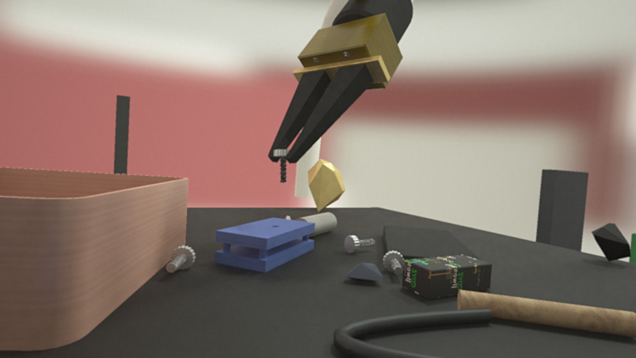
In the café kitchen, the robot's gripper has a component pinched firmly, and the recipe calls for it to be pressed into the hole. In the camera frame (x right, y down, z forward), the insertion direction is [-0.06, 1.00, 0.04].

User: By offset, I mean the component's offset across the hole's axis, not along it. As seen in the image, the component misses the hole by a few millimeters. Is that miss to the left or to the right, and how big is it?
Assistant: To the right, 5 mm

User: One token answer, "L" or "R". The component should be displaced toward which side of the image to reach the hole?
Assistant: L

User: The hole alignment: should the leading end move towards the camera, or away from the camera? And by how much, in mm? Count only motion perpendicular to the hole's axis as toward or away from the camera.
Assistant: Unclear from this view: somewhere between 16 mm towards and 3 mm away. A closer look or another angle would help.

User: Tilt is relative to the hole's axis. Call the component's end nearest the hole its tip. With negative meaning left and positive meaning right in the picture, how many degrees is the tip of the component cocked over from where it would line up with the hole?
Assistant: 4°

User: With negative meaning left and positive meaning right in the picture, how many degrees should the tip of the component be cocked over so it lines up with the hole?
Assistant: -4°

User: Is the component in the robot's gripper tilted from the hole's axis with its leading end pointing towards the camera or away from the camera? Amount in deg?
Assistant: Can't tell exactly from this view: somewhere between 8 degrees towards and 23 degrees away. I'd look again from closer, or from another side.
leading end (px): (283, 183)
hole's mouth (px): (274, 226)
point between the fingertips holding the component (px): (280, 160)
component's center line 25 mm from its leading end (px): (283, 150)
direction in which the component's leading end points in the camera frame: [0.00, 1.00, -0.01]
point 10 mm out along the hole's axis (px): (275, 213)
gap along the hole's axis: 33 mm
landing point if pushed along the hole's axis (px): (280, 225)
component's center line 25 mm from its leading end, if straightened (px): (285, 150)
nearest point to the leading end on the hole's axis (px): (277, 182)
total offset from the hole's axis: 6 mm
